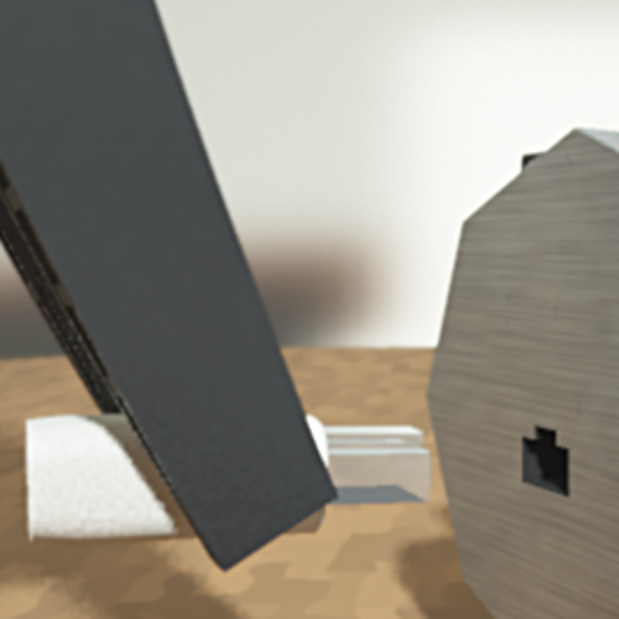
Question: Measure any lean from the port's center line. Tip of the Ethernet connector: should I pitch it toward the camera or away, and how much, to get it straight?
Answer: Away, 5°

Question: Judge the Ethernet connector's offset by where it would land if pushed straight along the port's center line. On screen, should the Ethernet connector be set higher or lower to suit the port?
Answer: lower

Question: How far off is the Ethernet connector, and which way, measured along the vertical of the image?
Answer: 2.0 mm toward the top

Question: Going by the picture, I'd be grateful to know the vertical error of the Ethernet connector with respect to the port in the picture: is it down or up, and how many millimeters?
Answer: Up, 2.0 mm

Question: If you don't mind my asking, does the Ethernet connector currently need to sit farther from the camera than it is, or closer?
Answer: farther

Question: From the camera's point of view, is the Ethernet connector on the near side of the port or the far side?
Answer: The near side.

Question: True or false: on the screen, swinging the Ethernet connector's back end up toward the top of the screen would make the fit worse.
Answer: True
